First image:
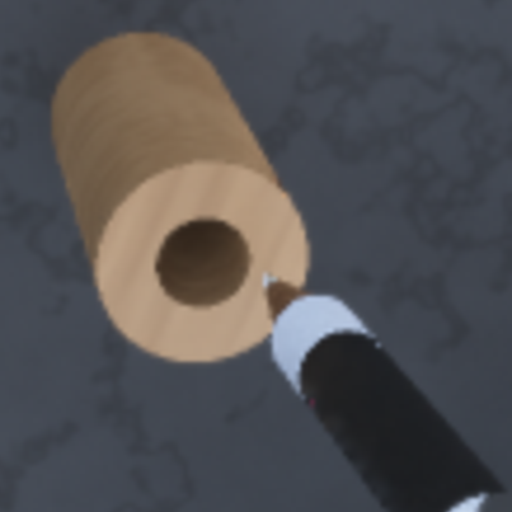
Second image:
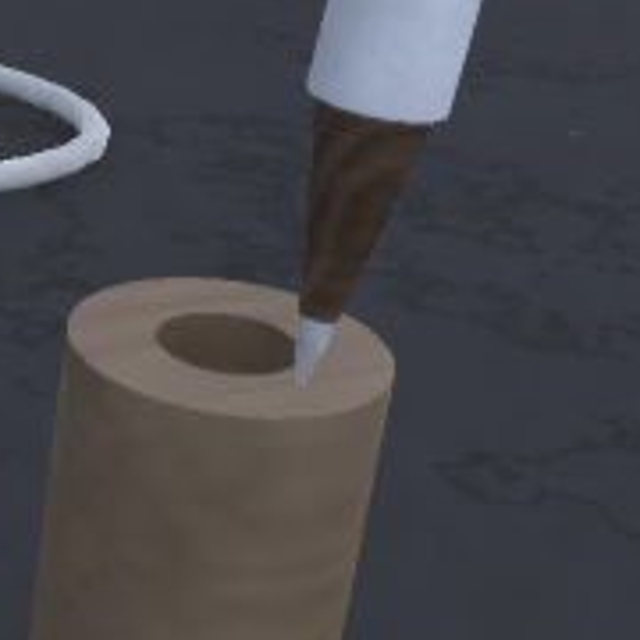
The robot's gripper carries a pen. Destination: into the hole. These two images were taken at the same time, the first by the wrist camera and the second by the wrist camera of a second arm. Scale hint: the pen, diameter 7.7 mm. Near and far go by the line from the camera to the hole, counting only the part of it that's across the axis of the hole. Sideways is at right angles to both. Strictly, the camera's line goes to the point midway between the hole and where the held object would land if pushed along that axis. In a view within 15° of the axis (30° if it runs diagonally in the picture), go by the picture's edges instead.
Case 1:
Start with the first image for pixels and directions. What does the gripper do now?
Swing the pen's back end 4° left and 3° farther from the camera, pivoting on its leading end. Shift the pen 4.7 mm left and 4.1 mm closer to the camera. Then push it straight in.
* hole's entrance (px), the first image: (203, 263)
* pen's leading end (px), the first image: (266, 278)
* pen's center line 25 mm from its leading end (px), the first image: (336, 365)
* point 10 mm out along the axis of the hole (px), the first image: (221, 303)
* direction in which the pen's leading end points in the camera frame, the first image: [-0.29, -0.18, 0.94]
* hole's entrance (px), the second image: (228, 342)
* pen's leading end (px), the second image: (300, 382)
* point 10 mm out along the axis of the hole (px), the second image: (252, 191)
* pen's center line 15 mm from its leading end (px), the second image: (364, 143)
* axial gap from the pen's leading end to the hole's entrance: 0.2 mm
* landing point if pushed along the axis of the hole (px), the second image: (299, 385)
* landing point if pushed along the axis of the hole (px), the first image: (266, 277)
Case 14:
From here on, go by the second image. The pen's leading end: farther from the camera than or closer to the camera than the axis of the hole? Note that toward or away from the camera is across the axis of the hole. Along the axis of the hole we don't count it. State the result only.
closer
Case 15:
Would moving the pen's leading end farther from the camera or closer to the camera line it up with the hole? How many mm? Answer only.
4.3 mm farther
